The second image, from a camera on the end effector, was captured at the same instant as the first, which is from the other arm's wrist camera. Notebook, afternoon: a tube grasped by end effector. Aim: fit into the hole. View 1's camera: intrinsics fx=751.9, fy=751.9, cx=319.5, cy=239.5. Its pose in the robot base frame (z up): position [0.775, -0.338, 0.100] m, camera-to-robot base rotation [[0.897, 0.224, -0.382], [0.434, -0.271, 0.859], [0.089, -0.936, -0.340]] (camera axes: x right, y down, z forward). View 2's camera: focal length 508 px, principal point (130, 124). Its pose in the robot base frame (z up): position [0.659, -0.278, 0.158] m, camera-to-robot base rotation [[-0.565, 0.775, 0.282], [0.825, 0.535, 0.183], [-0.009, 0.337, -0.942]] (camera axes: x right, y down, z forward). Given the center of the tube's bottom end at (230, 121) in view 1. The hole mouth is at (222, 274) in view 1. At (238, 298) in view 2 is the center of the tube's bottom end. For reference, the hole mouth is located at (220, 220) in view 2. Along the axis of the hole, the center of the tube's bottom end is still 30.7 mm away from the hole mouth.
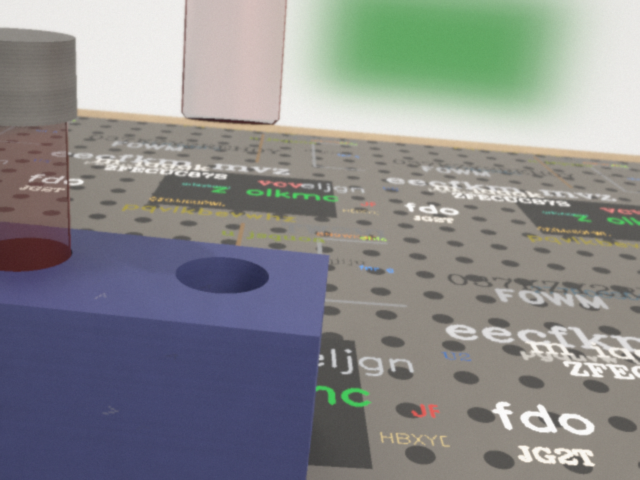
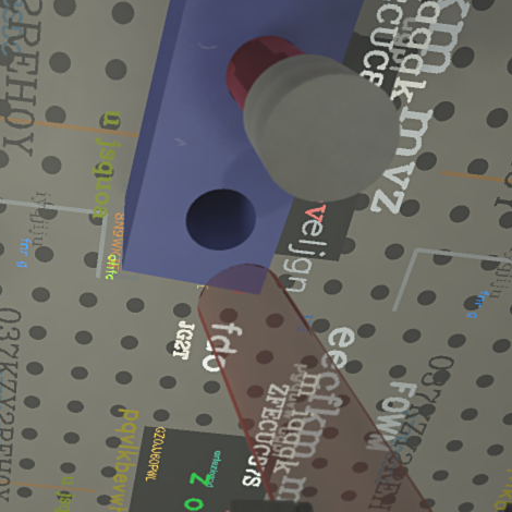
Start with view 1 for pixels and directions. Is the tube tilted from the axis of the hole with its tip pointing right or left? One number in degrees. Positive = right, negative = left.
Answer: 0
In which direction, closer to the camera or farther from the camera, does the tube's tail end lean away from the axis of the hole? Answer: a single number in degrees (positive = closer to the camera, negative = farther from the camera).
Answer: -9
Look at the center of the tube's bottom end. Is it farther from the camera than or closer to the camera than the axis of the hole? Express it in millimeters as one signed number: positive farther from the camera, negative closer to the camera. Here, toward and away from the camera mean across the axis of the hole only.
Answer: -1.2
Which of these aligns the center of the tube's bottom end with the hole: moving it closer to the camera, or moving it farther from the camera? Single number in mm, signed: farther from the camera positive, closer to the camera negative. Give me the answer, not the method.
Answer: +1.2
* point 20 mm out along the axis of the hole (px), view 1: (227, 176)
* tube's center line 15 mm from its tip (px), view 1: (234, 36)
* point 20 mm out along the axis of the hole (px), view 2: (235, 266)
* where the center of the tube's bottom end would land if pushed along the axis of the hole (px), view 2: (216, 220)
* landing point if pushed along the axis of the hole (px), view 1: (222, 276)
